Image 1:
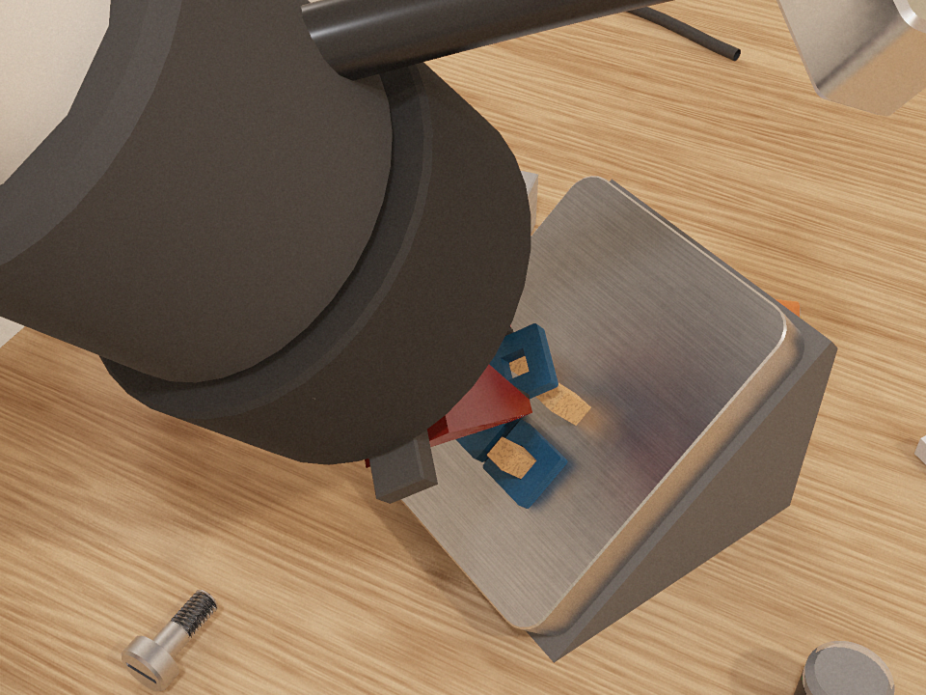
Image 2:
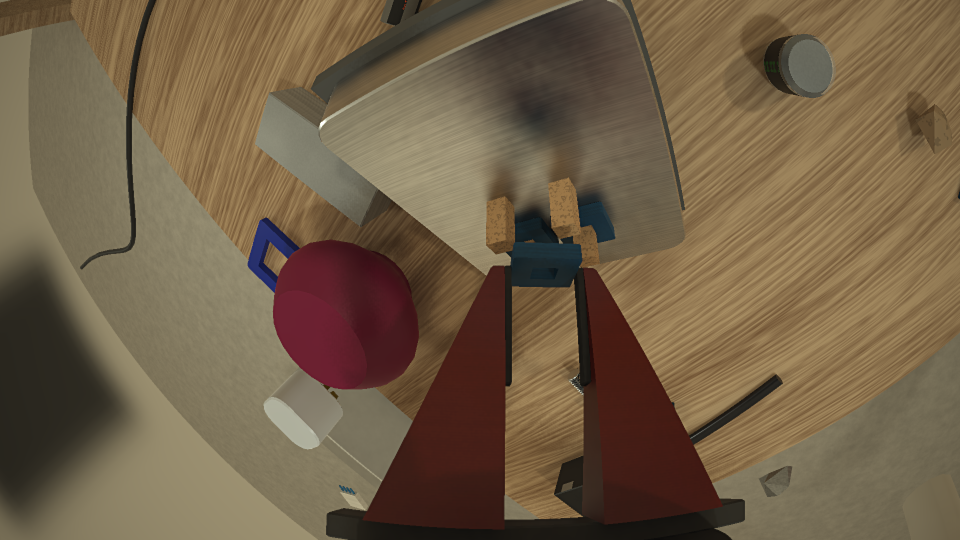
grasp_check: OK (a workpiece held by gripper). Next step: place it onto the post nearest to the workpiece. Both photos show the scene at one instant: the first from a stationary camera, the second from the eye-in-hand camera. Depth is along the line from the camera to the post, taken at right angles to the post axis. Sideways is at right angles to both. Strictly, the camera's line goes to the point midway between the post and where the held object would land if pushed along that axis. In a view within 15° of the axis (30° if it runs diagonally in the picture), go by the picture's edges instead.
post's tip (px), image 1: (550, 394)
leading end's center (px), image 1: (522, 369)
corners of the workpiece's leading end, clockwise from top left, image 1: (487, 353), (544, 327), (559, 386), (501, 411)
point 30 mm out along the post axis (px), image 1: (495, 361)
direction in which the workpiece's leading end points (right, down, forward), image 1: [0.51, 0.30, 0.81]
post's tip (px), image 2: (566, 231)
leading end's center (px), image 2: (543, 258)
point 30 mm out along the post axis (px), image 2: (574, 336)
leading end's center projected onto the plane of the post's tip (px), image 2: (542, 236)
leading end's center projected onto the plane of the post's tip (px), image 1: (535, 377)
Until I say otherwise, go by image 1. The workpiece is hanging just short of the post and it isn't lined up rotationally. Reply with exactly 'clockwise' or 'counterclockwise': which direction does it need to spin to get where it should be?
counterclockwise
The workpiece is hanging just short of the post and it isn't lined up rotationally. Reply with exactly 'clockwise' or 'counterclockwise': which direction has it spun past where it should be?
clockwise
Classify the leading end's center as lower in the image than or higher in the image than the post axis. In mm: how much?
1.8 mm higher
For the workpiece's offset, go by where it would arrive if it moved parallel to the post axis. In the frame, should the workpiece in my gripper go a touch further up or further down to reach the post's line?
down
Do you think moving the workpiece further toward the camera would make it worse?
No
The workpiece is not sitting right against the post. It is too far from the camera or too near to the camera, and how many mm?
Too far from the camera, by 6.9 mm.
